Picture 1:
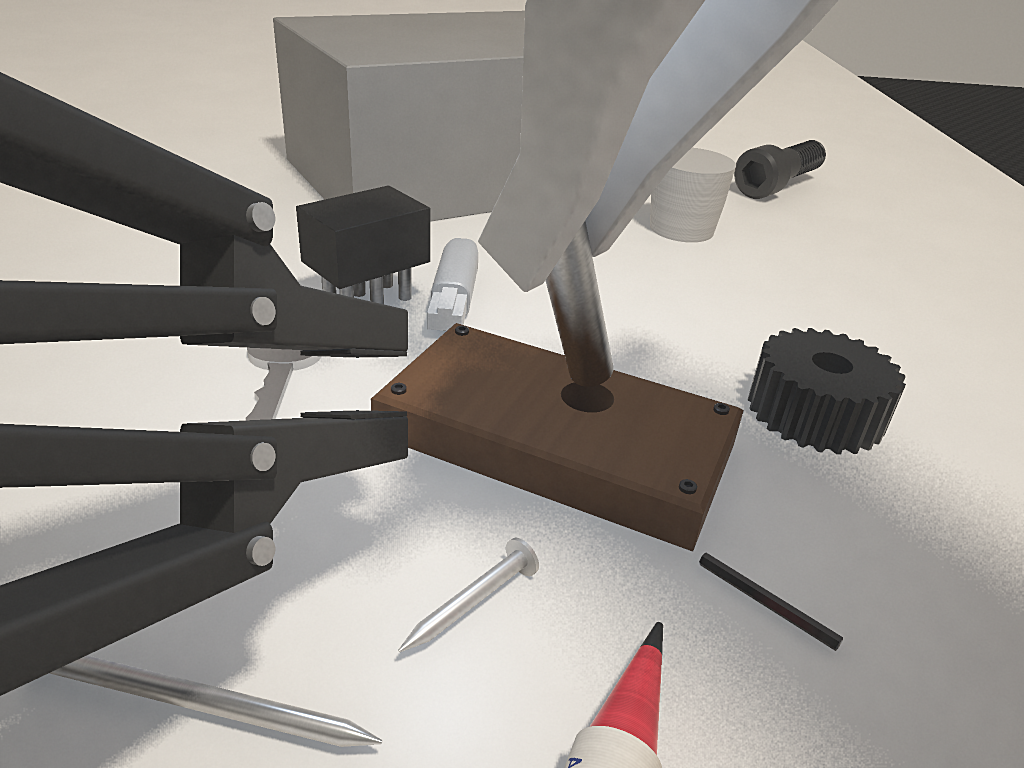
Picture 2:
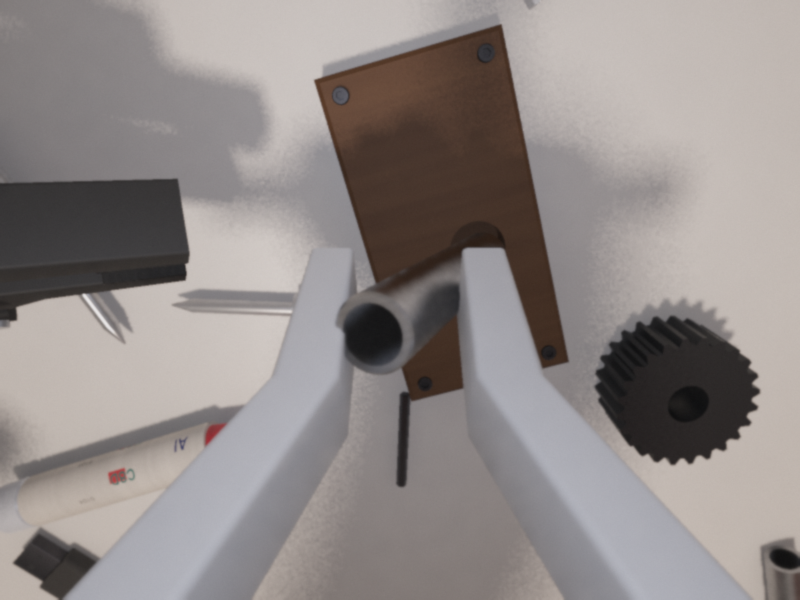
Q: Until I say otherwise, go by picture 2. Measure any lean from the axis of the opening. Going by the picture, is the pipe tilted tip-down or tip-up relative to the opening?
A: tip-down
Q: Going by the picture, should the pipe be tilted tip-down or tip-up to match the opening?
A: tip-up
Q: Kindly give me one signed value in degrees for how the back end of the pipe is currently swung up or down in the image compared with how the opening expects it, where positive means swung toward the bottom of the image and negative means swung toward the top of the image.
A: -3°
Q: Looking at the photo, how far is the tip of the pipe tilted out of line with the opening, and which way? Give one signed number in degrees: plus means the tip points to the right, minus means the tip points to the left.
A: 22°
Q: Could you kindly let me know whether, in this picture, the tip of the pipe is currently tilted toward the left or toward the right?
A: The tip is tilted toward the right.
